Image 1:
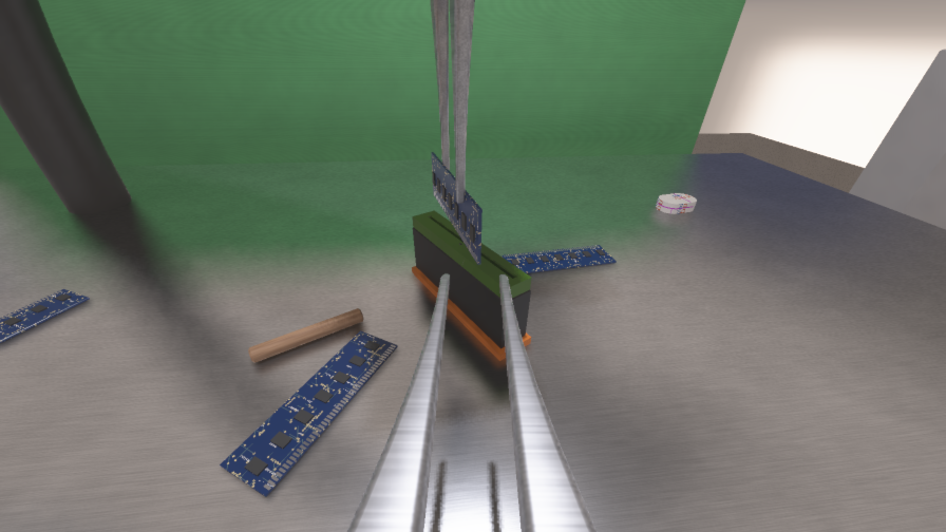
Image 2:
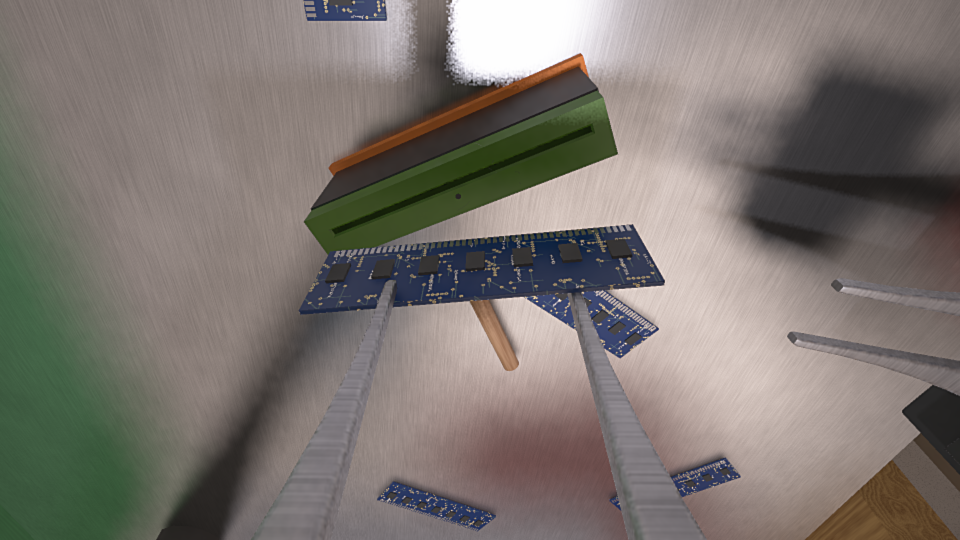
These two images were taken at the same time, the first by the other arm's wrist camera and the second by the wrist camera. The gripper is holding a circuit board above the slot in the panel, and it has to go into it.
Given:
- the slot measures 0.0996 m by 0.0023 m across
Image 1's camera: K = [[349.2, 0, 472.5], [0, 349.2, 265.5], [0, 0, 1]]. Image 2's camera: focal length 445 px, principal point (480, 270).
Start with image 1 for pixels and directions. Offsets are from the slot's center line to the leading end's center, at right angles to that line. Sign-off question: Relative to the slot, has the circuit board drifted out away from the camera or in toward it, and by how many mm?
In toward the camera, 11 mm

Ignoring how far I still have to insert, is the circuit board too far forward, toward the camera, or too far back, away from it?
It's too far forward.

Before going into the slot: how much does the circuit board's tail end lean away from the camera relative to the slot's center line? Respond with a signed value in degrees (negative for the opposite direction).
0

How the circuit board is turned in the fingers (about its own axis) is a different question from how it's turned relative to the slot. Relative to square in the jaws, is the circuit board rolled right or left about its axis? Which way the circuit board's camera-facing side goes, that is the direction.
Right

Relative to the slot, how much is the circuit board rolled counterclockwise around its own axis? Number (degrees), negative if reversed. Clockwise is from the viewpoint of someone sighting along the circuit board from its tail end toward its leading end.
-17

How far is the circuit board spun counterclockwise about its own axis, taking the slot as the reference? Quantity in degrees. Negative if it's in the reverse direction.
-17

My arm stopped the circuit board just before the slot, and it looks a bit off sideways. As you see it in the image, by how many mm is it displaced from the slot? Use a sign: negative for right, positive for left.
+9 mm

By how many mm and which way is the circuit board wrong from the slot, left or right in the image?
9 mm left

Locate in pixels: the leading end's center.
(452, 223)

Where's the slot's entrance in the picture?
(466, 242)

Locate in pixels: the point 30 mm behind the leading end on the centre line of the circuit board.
(451, 176)

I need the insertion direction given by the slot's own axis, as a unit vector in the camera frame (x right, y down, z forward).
[-0.01, 0.83, 0.55]

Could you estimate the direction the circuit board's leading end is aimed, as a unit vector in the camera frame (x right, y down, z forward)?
[-0.01, 0.83, 0.55]

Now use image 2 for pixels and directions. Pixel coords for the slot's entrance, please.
(452, 184)

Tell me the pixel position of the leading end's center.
(478, 239)

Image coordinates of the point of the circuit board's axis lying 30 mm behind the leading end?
(476, 296)

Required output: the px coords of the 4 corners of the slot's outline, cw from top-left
(335, 228), (585, 128), (586, 134), (338, 233)

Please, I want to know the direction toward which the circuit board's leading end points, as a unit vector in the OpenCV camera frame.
[0.01, -0.57, 0.82]

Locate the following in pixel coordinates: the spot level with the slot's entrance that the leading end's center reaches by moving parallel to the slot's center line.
(478, 211)

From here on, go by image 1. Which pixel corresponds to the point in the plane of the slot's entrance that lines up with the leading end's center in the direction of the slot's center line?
(453, 250)
